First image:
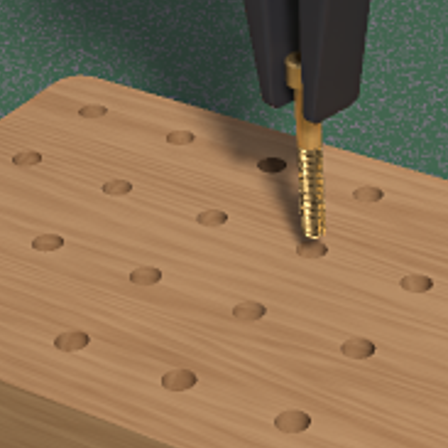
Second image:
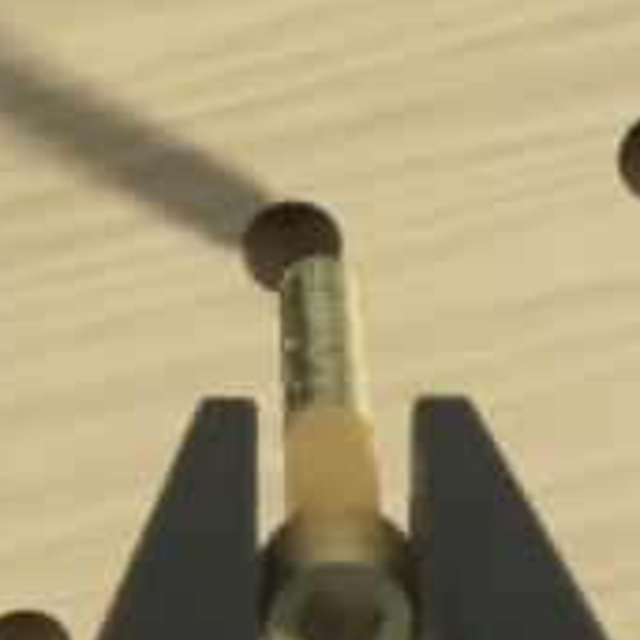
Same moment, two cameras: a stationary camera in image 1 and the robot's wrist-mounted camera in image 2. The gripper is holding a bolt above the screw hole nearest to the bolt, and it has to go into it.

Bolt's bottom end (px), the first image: [313, 231]
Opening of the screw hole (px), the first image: [311, 249]
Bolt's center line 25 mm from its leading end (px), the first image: [309, 138]
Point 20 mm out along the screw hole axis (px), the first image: [311, 178]
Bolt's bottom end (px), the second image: [319, 292]
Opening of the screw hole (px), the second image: [292, 248]
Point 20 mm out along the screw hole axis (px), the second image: [311, 365]
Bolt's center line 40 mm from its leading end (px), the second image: [337, 574]
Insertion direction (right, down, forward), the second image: [-0.03, -0.45, 0.89]
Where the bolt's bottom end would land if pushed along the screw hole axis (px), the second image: [313, 258]
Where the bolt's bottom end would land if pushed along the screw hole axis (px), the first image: [314, 253]

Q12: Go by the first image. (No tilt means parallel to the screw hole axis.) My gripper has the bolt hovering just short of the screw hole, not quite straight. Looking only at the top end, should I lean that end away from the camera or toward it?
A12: Toward the camera.

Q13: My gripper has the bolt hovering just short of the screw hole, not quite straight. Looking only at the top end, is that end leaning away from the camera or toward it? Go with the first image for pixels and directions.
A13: Away from the camera.

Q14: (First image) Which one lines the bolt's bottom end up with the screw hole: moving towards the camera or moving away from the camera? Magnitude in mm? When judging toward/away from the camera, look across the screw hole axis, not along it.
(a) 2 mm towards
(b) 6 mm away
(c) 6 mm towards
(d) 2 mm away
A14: d

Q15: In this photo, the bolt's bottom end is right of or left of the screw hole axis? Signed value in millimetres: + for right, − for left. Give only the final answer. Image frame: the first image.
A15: 1

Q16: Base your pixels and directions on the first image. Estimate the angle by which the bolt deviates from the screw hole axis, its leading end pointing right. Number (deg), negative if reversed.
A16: 2.2

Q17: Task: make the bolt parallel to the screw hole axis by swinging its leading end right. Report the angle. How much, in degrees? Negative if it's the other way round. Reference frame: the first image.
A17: -2.2
